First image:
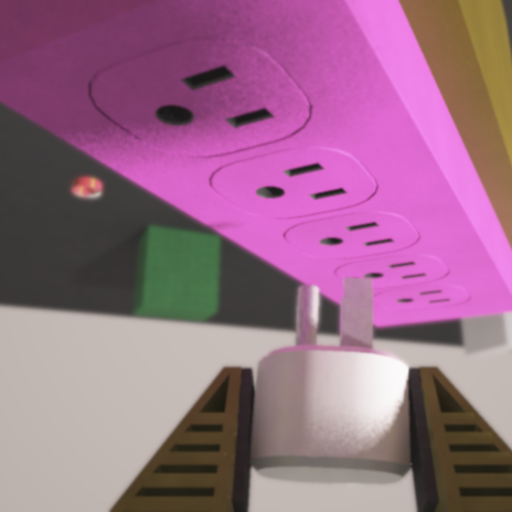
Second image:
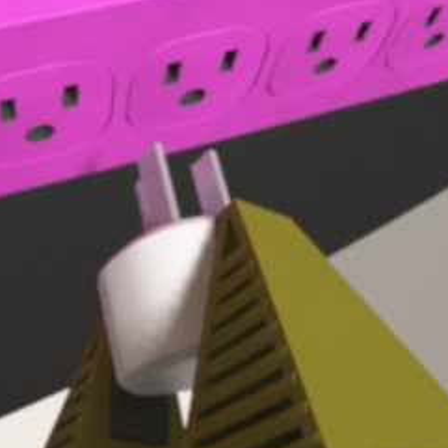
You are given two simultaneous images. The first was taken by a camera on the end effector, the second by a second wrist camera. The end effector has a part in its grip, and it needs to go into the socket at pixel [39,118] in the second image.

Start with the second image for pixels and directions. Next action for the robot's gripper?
Swing the part's back end 8 degrees right, pivoting on its tip. Turn it 25 degrees counterclockwise, as seen from its back end. Move the part 19.3 mm left and 4.2 mm towards the camera. Then push it straight in.
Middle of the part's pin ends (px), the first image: [333, 288]
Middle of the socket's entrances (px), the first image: [294, 187]
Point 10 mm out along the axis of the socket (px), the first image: [294, 230]
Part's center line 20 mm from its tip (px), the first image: [331, 372]
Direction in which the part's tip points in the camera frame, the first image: [0.05, -0.89, 0.46]
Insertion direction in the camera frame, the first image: [-0.01, -0.94, 0.34]
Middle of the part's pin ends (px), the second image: [161, 167]
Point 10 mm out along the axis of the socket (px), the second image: [53, 160]
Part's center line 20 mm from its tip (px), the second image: [185, 261]
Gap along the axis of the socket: 17.5 mm
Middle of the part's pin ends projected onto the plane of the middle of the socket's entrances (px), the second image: [132, 96]
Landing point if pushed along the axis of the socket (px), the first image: [331, 218]
